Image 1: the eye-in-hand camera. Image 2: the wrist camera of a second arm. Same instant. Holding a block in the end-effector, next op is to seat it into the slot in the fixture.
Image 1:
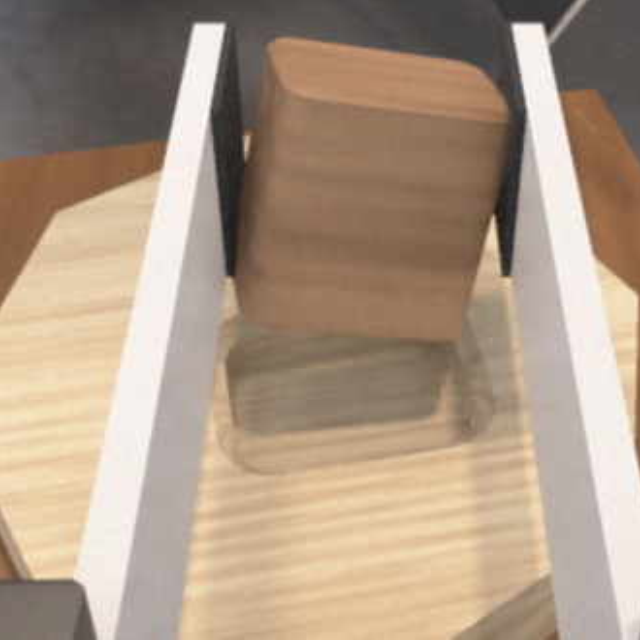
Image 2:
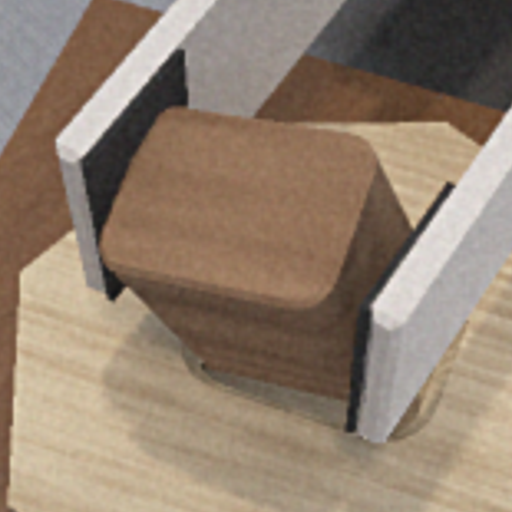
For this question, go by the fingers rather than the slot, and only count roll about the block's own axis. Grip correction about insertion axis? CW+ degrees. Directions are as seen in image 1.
+12°

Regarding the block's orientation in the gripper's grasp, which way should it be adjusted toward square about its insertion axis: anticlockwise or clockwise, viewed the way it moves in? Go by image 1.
Clockwise

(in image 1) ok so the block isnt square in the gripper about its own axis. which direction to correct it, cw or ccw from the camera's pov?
cw

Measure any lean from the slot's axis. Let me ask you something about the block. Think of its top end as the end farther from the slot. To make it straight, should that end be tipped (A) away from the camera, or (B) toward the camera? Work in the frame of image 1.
B

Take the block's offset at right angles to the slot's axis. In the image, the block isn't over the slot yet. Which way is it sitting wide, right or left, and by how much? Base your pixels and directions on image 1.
Left, 0.7 mm

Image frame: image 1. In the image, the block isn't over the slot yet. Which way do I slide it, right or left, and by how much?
Right, 0.7 mm

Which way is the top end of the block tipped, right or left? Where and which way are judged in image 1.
It's tipped right.

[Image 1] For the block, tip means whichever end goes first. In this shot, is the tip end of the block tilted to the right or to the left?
It's tilted to the left.

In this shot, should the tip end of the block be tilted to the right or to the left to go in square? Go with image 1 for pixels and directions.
It should be tilted to the right.

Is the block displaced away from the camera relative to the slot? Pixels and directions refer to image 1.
Yes

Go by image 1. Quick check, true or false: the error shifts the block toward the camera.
False
